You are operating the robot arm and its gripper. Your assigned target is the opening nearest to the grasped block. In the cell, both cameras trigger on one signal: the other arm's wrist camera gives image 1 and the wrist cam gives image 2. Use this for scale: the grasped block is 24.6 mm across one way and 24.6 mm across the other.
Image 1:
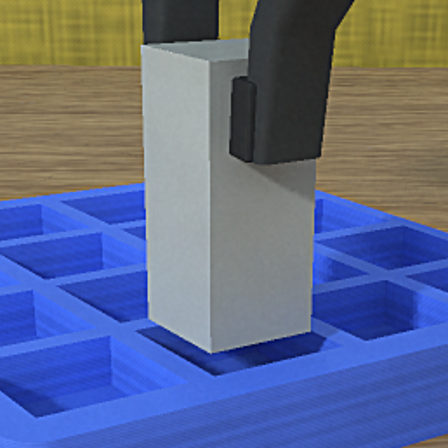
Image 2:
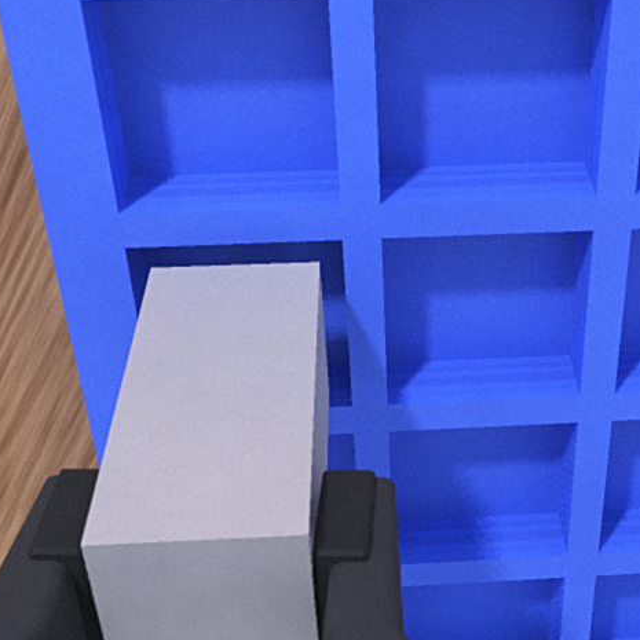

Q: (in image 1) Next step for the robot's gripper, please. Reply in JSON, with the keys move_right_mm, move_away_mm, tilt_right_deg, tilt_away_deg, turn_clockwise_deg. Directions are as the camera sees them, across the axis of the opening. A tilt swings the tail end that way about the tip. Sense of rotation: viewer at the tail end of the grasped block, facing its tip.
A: {"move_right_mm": 1.9, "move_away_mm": 0.9, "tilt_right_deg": 0, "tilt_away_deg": 0, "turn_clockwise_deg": 0}
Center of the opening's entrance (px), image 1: [237, 338]
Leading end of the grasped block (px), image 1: [228, 325]
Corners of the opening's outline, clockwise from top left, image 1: [134, 330], [257, 305], [344, 346], [214, 376]
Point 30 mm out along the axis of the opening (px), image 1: [238, 198]
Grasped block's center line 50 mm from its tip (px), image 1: [229, 80]
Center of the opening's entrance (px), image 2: [244, 331]
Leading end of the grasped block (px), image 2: [243, 332]
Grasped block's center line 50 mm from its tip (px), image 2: [212, 578]
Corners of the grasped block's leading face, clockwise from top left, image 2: [151, 267], [319, 262], [329, 392], [173, 398]
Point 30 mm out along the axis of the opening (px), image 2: [230, 460]
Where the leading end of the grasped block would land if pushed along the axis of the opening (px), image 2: [245, 320]
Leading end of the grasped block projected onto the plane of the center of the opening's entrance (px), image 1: [228, 339]
